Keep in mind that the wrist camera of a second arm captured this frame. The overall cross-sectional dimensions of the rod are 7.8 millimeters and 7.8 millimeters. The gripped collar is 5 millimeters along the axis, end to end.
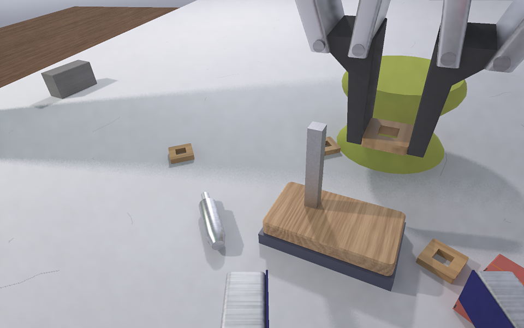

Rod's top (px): x=317, y=126
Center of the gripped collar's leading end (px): x=386, y=139
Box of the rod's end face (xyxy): [307, 121, 327, 131]
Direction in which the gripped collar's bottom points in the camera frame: [0.06, 0.79, 0.62]
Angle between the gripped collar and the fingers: 4°
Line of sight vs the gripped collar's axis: 57°

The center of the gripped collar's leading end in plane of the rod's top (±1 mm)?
Yes
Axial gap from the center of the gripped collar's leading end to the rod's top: 0.5 mm
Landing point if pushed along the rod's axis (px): x=386, y=140

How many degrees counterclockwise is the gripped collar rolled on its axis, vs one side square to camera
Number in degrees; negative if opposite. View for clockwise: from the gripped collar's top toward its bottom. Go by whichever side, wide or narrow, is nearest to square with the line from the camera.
-4

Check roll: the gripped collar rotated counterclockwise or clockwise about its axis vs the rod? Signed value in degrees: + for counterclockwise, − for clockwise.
0

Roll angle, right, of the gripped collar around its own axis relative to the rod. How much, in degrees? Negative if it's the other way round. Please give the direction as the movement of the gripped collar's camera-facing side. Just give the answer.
0

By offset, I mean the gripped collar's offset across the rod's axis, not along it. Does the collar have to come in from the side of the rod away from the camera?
No
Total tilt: 2°
